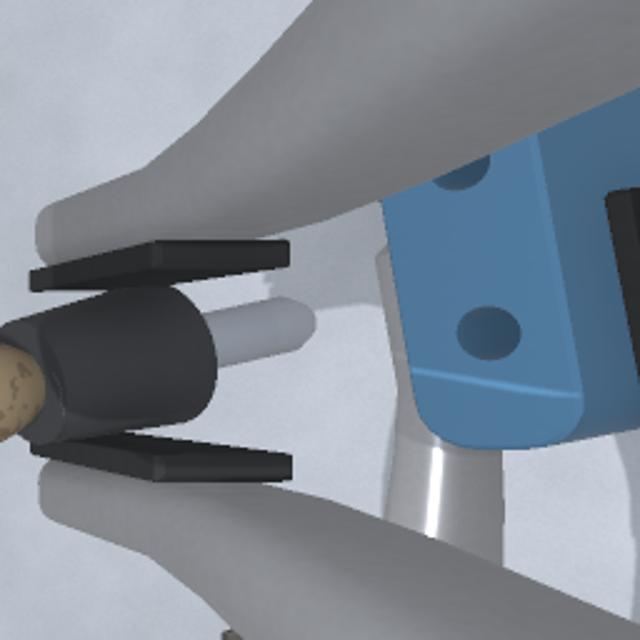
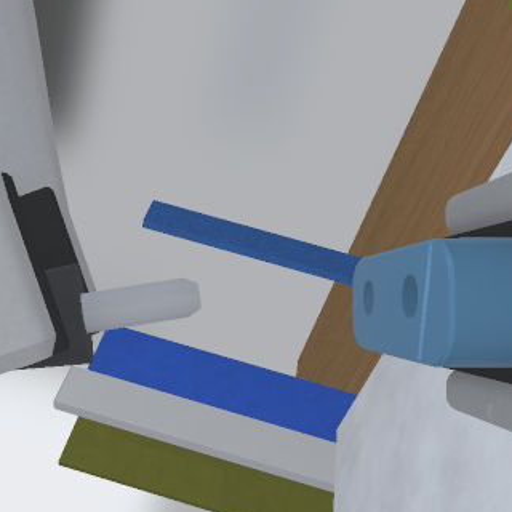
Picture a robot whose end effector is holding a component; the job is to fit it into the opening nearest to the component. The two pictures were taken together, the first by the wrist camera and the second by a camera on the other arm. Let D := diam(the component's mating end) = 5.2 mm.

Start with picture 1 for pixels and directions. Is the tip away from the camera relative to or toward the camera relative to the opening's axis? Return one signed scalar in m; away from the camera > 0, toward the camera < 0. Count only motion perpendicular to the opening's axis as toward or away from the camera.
-0.0004
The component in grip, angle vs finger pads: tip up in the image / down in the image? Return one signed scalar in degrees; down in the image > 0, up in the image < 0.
-10.9
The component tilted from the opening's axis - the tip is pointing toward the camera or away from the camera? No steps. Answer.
Toward
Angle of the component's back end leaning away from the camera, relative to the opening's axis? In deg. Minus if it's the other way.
+8.7
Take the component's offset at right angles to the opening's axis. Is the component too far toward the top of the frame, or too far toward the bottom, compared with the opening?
Too far toward the top
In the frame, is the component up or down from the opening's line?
It's up from the line in the frame.
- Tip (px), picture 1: [299, 320]
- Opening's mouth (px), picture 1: [487, 333]
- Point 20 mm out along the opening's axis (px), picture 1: [348, 351]
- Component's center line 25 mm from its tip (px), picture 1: [59, 374]
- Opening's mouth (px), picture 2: [409, 296]
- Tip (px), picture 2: [198, 295]
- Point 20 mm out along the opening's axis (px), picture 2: [248, 297]
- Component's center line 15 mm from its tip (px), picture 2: [84, 313]
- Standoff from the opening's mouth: 0.0261 m
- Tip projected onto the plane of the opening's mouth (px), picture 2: [400, 294]
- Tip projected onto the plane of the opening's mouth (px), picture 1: [486, 299]
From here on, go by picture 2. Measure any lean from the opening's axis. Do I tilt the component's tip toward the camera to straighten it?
Yes.
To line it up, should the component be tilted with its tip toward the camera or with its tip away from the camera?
Tilt it 5.3° with its tip toward the camera.
